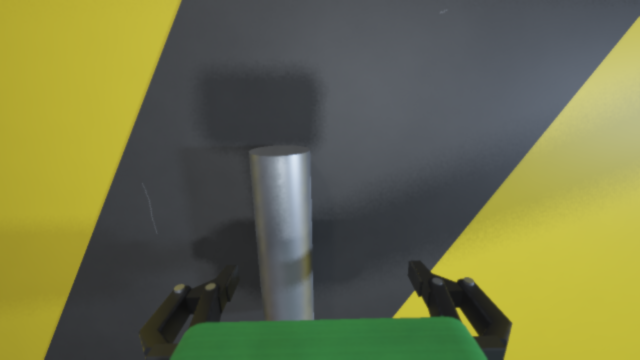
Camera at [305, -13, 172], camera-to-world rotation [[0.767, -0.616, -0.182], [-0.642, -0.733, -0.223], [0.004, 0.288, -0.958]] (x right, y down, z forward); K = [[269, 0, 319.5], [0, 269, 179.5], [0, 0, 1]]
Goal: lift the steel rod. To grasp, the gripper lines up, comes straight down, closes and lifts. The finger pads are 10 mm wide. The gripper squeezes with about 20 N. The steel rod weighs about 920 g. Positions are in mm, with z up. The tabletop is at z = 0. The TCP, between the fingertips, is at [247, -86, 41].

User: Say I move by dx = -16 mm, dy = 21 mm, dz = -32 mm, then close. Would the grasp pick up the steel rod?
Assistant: Yes.

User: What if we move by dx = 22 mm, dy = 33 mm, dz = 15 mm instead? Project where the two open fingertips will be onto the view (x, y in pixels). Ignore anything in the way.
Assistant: [214, 221] and [418, 215]

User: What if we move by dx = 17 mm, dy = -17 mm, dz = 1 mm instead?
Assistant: [281, 275] and [450, 271]

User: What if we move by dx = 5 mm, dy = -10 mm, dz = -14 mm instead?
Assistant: [262, 264] and [416, 260]

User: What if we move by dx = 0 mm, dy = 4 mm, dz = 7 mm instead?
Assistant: [229, 275] and [407, 270]
